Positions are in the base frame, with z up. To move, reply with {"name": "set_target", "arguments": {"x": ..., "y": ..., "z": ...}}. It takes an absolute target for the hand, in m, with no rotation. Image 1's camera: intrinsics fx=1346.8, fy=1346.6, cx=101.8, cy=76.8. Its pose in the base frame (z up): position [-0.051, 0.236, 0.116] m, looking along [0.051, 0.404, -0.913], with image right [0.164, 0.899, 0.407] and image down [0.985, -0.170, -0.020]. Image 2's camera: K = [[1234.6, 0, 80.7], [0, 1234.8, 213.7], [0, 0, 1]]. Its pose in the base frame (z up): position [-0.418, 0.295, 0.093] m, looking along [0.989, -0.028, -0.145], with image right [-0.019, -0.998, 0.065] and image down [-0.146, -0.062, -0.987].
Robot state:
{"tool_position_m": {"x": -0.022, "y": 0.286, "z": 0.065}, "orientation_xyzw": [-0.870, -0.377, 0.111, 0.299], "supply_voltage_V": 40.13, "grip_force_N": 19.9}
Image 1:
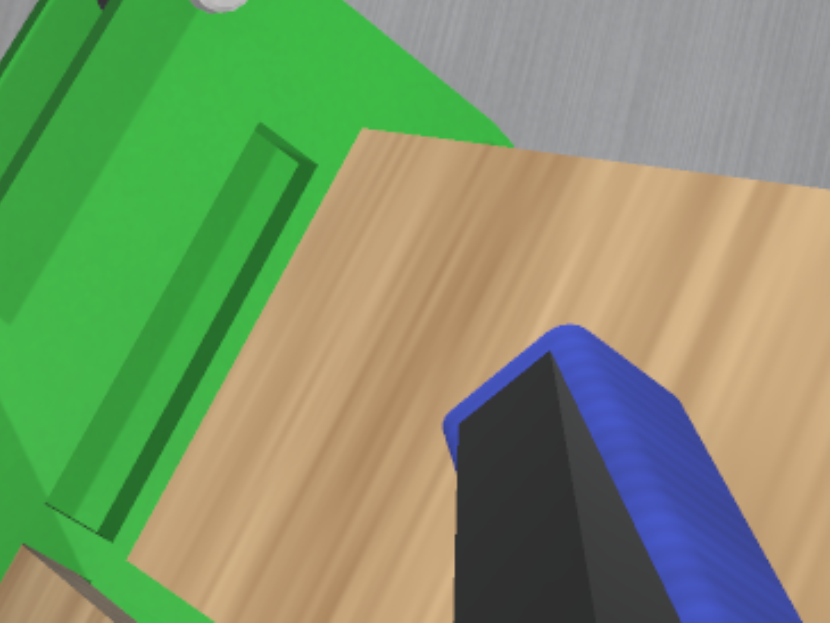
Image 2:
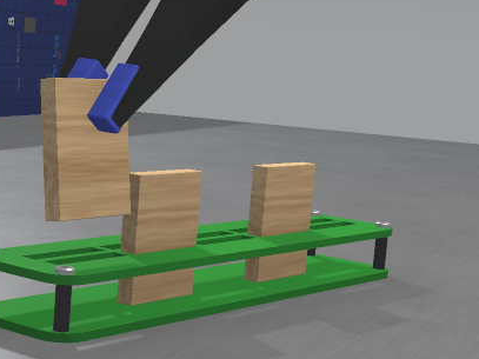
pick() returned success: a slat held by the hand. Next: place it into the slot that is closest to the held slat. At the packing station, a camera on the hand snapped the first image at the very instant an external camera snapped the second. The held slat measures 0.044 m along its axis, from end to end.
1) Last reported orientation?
[-0.870, -0.377, 0.111, 0.299]
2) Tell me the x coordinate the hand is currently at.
-0.022
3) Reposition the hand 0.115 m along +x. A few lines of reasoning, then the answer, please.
Now at {"x": -0.022, "y": 0.286, "z": 0.065}
Move by {"x": 0.115, "y": 0.000, "z": 0.000}
x: -0.022 + 0.115 = 0.093
y: 0.286 + 0.000 = 0.286
z: 0.065 + 0.000 = 0.065
So: {"name": "set_target", "arguments": {"x": 0.093, "y": 0.286, "z": 0.065}}
